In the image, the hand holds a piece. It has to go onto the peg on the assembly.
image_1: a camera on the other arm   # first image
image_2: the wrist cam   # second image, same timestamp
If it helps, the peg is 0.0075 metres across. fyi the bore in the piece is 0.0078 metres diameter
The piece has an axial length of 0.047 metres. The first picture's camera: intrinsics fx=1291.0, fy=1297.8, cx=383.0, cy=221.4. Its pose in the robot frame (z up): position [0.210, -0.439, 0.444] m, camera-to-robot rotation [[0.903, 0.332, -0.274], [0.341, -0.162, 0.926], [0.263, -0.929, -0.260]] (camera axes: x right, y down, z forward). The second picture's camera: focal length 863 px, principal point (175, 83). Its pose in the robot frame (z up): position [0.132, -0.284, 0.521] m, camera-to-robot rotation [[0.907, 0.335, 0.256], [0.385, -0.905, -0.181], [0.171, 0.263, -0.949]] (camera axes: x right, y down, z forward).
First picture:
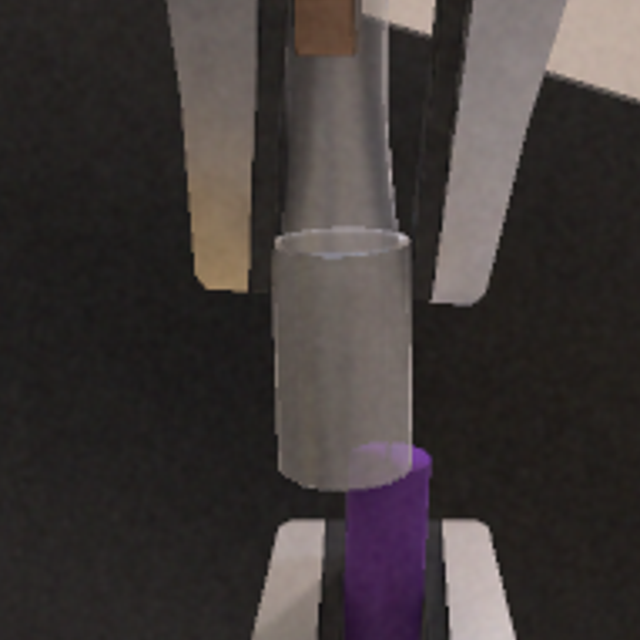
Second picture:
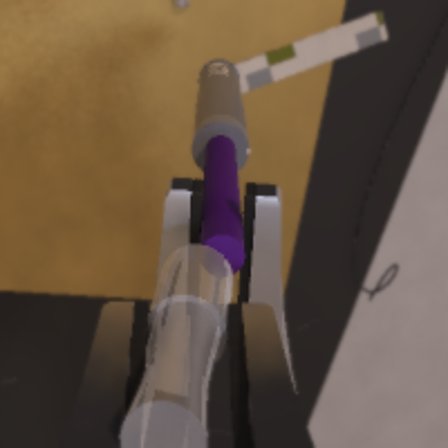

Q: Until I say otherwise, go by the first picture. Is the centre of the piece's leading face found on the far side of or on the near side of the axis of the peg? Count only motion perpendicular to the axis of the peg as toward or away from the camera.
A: Near side
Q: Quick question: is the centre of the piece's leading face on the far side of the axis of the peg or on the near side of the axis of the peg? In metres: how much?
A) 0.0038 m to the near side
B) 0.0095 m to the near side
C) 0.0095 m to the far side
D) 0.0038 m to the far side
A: A
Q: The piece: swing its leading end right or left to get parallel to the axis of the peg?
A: Left
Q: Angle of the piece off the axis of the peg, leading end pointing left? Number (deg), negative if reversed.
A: -4
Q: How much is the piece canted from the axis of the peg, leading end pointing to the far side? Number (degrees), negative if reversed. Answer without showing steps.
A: 0
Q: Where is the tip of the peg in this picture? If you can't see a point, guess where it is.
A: (389, 457)
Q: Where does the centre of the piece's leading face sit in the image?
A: (345, 465)
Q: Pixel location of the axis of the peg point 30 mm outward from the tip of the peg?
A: (405, 129)
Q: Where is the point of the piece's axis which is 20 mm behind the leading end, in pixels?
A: (340, 244)
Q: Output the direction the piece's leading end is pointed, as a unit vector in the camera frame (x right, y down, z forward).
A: [0.02, 0.98, 0.19]
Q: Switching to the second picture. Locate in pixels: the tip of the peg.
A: (222, 256)
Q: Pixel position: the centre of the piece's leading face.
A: (197, 277)
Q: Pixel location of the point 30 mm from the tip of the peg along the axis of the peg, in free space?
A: (223, 341)
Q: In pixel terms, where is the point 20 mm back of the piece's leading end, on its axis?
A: (185, 333)
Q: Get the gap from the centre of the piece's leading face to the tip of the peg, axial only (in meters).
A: 0.0005 m
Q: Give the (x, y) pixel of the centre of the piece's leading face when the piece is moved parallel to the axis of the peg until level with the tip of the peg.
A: (197, 276)
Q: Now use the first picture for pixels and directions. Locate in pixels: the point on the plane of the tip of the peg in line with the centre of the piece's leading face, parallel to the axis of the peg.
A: (345, 471)
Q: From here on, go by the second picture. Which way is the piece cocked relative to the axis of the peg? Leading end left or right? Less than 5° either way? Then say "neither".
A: neither
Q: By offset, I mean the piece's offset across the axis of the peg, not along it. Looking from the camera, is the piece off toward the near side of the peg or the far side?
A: Far side
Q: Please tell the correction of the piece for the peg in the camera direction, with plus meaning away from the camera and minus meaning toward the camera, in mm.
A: -3.7 mm
